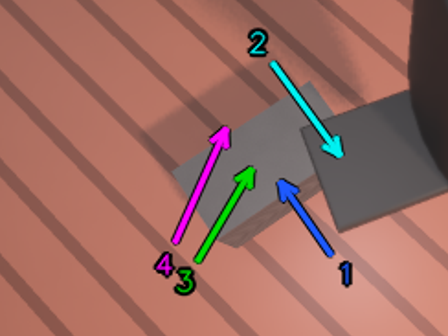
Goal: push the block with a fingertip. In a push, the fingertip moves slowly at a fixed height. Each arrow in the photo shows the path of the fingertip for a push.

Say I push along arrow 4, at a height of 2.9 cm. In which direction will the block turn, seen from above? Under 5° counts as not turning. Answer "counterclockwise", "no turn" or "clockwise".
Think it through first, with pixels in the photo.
The push goes from [175, 241] to [225, 130].
In the photo, it goes mostly up.
The center of mass is at [272, 167]. Projected to the push's height, it's at [269, 163].
The push's line passes left of the center of mass.
Pushing up, left of the center of mass, turns it clockwise.
Answer: clockwise
